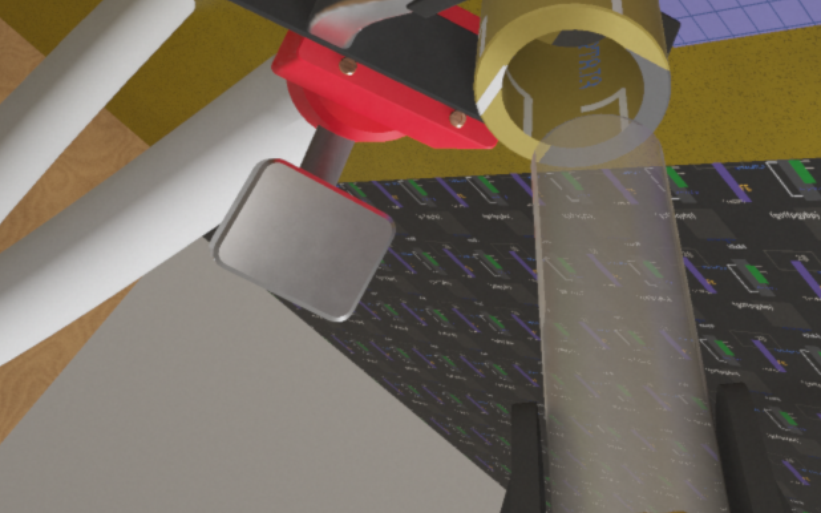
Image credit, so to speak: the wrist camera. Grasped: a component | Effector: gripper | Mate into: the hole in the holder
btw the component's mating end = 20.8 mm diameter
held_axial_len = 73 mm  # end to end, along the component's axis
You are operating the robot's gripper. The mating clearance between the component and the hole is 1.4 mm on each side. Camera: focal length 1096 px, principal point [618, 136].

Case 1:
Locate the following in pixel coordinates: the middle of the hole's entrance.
[573, 91]
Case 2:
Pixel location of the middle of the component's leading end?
[597, 159]
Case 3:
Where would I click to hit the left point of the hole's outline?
[501, 94]
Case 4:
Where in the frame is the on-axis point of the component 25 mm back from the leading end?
[612, 282]
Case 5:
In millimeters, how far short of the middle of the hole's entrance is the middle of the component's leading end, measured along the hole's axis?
13.8 mm
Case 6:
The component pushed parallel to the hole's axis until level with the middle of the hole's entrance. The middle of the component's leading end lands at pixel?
[594, 109]
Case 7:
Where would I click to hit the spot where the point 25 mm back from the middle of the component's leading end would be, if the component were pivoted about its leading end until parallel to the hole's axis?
[603, 270]
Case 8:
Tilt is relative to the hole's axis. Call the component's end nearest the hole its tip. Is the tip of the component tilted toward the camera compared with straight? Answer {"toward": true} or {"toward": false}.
{"toward": true}
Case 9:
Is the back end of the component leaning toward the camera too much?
No
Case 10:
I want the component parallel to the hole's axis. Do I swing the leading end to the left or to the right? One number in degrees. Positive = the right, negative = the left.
2.8
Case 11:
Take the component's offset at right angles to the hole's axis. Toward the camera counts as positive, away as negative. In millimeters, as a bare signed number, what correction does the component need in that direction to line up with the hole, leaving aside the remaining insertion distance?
3.8
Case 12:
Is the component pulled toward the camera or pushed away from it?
pushed
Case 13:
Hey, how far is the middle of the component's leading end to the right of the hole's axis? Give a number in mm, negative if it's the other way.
3.4
